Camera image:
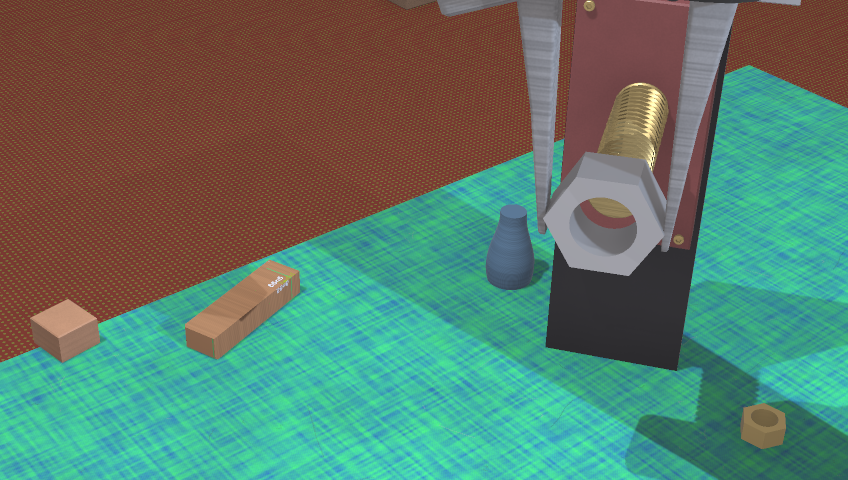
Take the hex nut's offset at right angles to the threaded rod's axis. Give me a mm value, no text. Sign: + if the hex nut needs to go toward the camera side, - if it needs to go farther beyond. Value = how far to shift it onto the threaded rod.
-5
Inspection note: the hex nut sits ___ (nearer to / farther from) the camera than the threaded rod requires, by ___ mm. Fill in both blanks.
Nearer to, 5 mm
